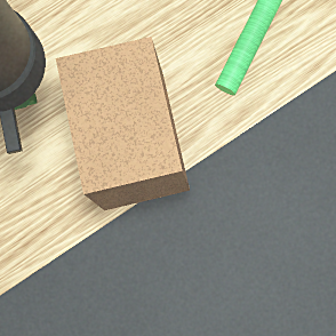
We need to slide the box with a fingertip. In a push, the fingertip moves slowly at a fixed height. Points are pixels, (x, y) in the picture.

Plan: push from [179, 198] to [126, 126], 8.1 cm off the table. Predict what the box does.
It slides along with almost no turn.
